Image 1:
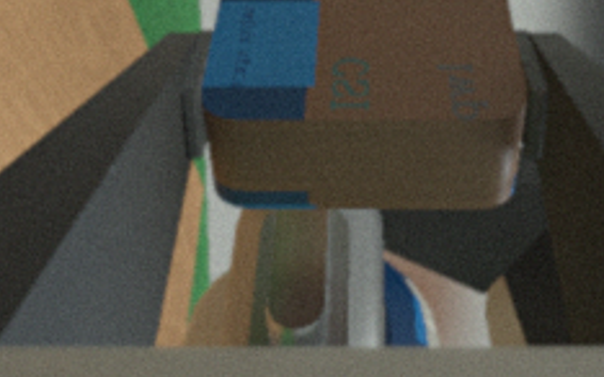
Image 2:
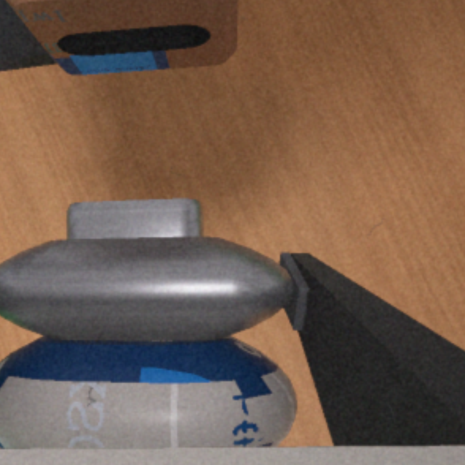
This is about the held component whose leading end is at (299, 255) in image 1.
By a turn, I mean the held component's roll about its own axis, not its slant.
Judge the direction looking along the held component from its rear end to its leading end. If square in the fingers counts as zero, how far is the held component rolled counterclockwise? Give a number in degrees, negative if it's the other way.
+9
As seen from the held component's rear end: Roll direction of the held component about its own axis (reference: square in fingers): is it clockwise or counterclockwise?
Counterclockwise
